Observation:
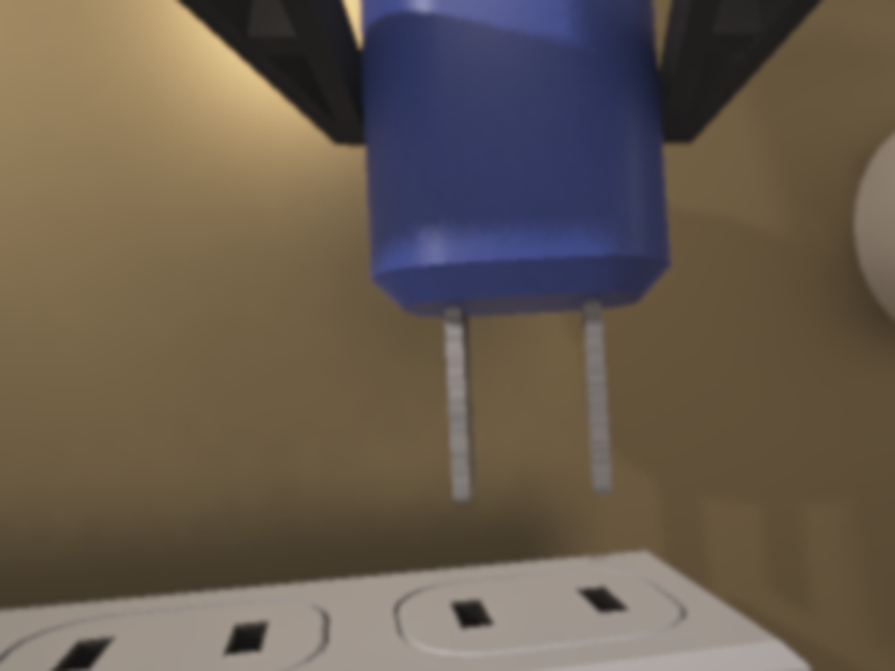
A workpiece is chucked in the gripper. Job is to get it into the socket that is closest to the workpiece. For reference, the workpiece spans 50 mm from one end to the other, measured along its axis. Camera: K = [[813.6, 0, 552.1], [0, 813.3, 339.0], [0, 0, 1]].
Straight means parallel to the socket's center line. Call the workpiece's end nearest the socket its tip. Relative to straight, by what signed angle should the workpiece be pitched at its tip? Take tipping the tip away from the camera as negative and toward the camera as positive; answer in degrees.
-4°

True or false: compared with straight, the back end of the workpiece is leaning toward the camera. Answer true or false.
false

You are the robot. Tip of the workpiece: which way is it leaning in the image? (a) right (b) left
a

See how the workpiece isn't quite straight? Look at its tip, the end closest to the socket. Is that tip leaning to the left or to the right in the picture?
Right
